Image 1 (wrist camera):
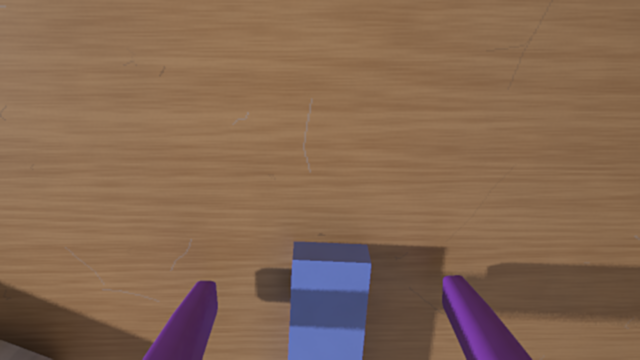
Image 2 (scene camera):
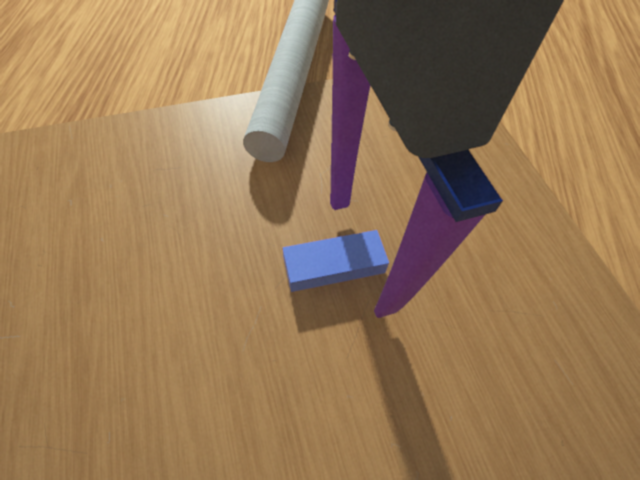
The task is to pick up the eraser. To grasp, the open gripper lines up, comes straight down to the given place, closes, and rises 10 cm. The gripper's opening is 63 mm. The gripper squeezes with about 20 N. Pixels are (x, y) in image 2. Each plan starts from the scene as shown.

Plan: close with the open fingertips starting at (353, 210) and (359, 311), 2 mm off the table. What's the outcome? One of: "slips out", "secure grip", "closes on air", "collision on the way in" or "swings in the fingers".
secure grip

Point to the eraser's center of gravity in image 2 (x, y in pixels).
(334, 260)

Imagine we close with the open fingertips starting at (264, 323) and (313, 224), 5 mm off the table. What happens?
It slips out as the fingers close.

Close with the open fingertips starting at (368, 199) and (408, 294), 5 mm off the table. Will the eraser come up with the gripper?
No

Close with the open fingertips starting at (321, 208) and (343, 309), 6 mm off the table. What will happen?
It's held firmly, and lifts cleanly.

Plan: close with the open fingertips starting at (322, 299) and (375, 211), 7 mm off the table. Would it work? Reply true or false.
true

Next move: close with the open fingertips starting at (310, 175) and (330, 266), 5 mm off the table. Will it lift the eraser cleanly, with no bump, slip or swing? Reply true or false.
false

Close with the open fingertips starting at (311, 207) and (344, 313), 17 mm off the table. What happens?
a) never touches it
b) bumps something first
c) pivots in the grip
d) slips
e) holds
a

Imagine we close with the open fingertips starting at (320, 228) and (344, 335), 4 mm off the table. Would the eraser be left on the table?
No

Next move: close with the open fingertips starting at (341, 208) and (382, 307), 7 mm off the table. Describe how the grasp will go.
It's held firmly, and lifts cleanly.

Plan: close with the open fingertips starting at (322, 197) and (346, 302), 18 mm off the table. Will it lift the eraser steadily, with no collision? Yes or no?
No
